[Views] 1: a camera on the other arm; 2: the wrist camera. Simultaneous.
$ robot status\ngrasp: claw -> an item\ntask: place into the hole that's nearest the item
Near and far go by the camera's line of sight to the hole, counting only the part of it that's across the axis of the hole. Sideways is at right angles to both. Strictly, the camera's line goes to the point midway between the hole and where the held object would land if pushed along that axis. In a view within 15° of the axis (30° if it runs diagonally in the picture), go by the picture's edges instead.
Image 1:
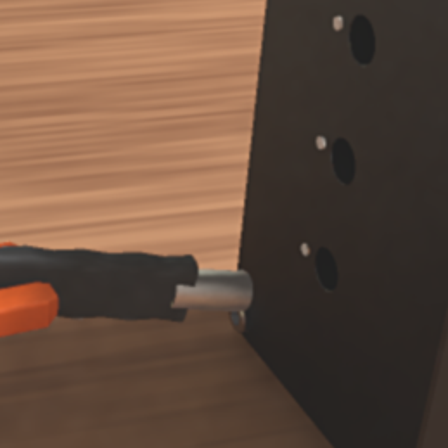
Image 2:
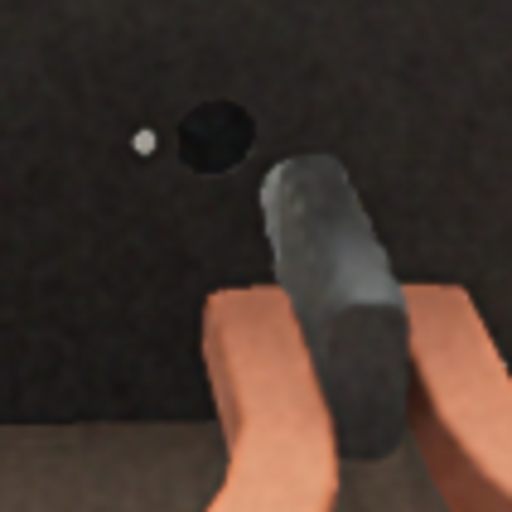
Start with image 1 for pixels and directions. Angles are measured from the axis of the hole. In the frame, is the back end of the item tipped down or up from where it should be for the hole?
up
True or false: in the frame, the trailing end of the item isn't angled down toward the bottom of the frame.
True
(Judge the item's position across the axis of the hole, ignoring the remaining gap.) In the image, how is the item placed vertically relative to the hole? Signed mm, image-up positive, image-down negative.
-0.7 mm
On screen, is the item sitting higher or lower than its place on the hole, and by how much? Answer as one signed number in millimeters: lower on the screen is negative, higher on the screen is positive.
-0.7 mm
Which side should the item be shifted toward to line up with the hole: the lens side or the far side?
the far side
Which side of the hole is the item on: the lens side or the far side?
the lens side
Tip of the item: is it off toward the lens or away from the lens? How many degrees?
Away from the lens, 3.0°
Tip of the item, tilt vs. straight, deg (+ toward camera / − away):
-3.0°
